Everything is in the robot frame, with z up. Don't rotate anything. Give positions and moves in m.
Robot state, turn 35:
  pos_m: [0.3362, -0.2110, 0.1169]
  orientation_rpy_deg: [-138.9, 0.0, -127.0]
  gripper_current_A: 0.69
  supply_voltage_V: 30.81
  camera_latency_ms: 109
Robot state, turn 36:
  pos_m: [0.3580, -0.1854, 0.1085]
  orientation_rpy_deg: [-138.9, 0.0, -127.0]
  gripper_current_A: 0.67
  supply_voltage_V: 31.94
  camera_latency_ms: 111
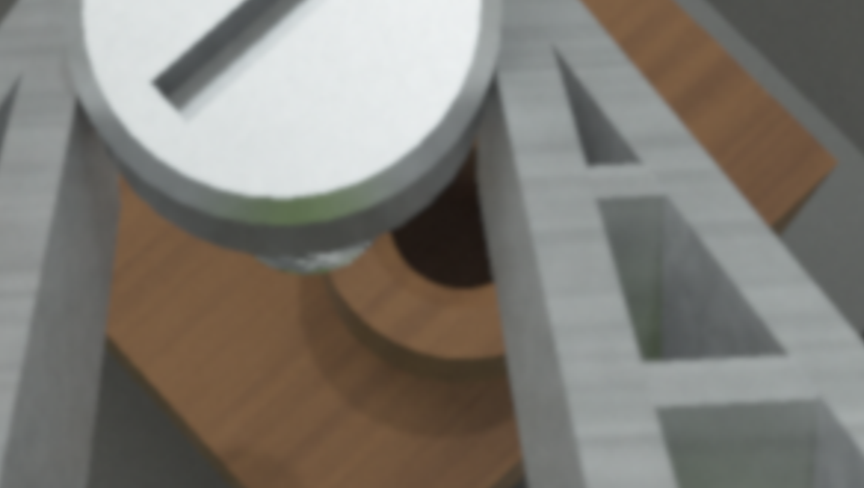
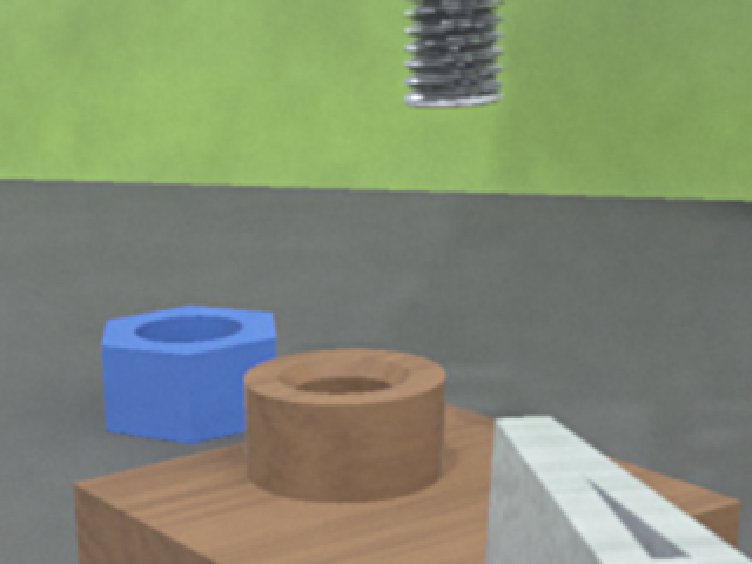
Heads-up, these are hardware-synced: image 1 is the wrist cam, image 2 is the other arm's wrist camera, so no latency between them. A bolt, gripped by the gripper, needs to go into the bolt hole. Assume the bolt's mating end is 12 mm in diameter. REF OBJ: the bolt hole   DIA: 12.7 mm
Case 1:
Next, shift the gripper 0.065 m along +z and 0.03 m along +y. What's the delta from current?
[0.0000, 0.0300, 0.0650]
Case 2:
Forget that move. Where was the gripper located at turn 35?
[0.3362, -0.2110, 0.1169]
